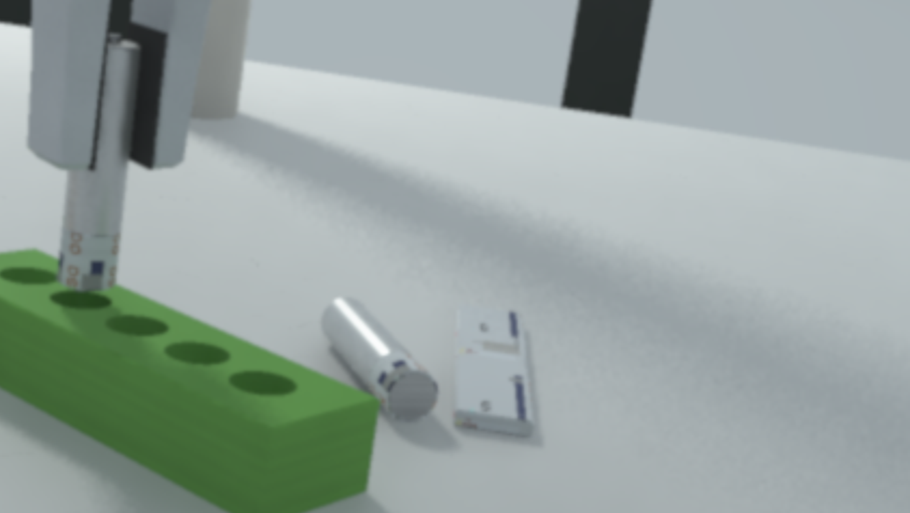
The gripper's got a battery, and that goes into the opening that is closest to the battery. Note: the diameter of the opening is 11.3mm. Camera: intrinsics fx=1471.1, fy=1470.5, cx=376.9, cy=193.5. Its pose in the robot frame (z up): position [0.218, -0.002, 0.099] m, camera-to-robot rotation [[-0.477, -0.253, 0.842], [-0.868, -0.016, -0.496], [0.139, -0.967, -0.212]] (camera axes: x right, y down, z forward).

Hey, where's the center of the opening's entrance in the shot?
(80, 299)
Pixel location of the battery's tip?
(86, 283)
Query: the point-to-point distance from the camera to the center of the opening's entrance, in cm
27.3 cm
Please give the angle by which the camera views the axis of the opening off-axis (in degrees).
72
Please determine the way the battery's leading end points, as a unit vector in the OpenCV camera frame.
[-0.14, 0.97, 0.21]
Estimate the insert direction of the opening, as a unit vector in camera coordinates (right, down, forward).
[-0.14, 0.97, 0.21]
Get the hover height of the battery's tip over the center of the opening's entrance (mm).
3.4
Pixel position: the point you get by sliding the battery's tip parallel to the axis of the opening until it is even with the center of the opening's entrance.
(84, 301)
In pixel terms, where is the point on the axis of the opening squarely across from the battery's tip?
(82, 281)
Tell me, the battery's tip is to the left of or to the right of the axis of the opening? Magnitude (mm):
0.7 mm right
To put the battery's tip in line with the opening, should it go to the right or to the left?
left
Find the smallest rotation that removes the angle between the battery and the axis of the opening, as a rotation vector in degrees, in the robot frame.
[0, 0, 0]
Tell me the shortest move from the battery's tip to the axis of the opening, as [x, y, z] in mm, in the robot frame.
[0.9, 0.4, 0.0]
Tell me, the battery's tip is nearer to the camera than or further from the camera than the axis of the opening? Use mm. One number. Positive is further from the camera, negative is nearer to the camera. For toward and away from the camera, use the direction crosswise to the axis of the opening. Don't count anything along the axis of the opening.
-0.7
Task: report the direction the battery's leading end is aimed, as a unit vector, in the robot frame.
[0.00, 0.00, -1.00]
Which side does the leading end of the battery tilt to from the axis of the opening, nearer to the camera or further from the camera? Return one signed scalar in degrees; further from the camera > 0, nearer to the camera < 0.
0
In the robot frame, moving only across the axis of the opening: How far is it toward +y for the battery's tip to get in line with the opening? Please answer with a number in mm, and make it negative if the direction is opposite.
0.4
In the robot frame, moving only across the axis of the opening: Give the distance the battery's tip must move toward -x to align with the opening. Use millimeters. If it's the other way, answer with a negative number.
-0.9
